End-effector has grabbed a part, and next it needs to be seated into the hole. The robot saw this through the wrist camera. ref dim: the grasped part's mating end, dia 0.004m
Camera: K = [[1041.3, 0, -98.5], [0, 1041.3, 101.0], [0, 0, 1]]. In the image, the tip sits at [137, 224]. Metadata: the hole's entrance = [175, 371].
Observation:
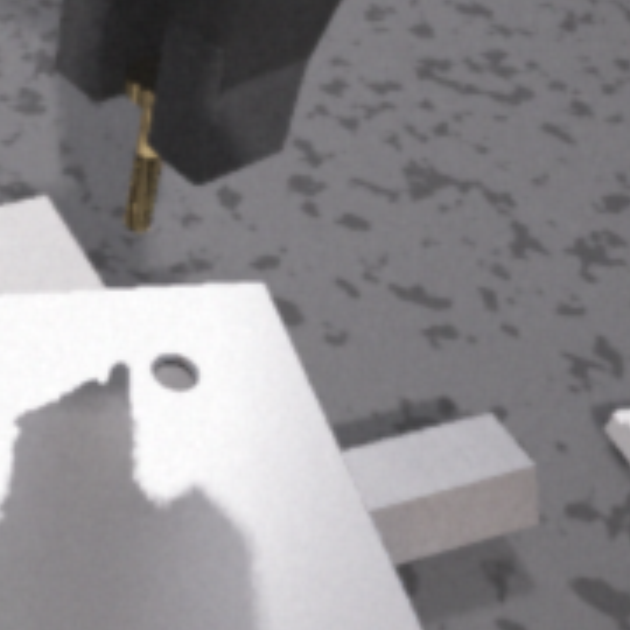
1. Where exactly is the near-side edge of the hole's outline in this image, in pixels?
[172, 386]

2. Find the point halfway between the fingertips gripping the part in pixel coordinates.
[162, 107]

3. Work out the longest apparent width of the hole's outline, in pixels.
40

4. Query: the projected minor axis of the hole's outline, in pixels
30

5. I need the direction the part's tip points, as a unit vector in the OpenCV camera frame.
[0.01, 0.80, 0.60]

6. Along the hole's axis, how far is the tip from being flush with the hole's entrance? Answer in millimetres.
15.9 mm

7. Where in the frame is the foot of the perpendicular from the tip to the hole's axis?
[192, 296]

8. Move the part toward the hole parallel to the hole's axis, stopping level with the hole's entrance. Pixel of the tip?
[124, 298]

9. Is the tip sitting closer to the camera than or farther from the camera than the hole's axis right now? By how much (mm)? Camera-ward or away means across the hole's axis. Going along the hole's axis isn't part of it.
11.6 mm farther
